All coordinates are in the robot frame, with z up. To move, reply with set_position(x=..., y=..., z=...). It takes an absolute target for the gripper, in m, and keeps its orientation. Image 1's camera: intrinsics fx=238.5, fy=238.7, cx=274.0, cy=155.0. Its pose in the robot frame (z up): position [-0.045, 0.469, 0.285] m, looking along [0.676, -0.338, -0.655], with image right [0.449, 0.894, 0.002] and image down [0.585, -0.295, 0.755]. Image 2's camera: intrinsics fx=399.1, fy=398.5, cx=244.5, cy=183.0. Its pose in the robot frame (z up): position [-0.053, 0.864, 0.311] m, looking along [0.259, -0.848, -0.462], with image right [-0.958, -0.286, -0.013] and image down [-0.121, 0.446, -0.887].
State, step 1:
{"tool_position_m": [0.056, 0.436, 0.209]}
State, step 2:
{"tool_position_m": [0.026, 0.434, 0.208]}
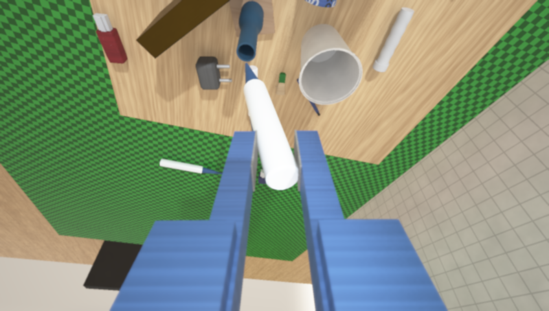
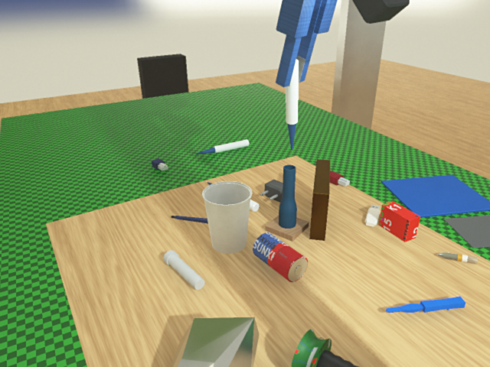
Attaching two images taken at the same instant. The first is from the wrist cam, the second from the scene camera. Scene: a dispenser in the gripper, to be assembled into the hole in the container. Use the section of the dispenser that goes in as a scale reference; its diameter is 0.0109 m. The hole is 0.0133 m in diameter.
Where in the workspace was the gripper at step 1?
[0.056, 0.436, 0.209]

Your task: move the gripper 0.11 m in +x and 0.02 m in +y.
set_position(x=0.136, y=0.454, z=0.208)
